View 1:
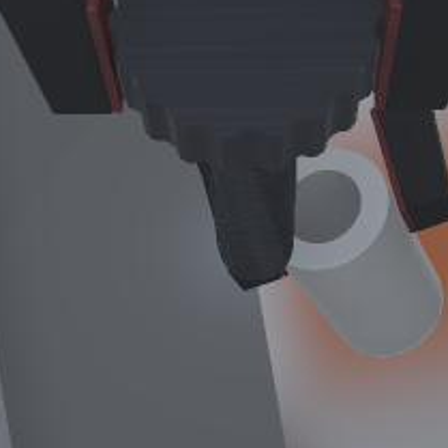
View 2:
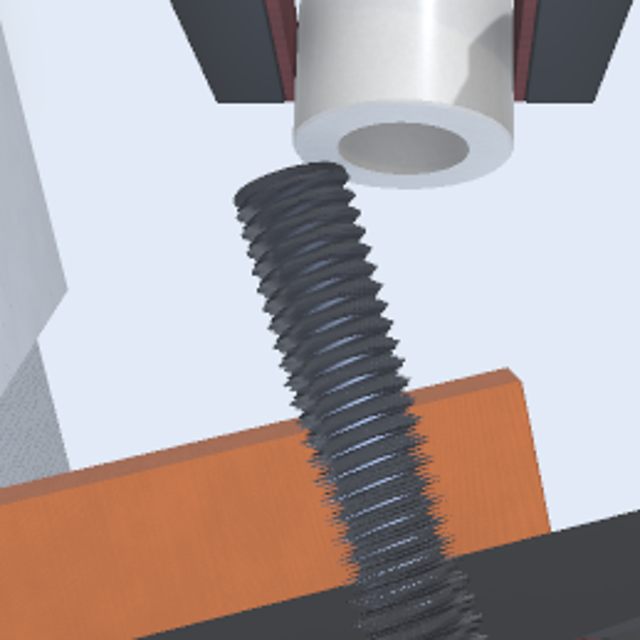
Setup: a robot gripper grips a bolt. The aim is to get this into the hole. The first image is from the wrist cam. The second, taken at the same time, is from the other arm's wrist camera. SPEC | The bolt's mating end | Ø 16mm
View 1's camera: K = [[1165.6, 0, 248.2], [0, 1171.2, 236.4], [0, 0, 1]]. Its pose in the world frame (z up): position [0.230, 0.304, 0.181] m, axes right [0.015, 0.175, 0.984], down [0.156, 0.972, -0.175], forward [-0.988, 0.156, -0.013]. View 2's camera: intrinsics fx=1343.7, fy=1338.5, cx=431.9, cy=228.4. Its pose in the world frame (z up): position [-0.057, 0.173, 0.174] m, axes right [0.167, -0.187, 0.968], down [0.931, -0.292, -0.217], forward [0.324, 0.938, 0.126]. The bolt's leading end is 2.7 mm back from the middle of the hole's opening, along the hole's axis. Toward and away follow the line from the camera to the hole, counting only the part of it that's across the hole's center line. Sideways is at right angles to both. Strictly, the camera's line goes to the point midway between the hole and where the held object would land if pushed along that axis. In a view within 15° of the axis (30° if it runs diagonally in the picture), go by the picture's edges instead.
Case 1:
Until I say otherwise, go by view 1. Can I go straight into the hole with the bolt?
No. Tilt the bolt's rear end 14 deg left and 13 deg farther from the camera, pivoting on its tip. Shift the bolt 16.0 mm right. Then slide it straight in.
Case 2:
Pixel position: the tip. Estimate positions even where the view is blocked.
[255, 246]
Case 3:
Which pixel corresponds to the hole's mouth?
[322, 206]
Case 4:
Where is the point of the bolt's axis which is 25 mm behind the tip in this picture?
[253, 196]
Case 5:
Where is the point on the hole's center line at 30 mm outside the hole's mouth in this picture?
[275, 136]
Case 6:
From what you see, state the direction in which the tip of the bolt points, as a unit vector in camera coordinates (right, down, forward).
[0.02, 0.38, 0.92]
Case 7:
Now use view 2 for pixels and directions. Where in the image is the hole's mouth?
[403, 149]
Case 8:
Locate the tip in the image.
[289, 182]
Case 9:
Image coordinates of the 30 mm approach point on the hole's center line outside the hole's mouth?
[399, 376]
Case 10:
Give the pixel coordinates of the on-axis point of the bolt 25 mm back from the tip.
[342, 363]
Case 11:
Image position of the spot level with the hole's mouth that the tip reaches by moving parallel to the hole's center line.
[289, 164]
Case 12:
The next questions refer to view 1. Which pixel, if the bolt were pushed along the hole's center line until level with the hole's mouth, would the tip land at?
[260, 251]
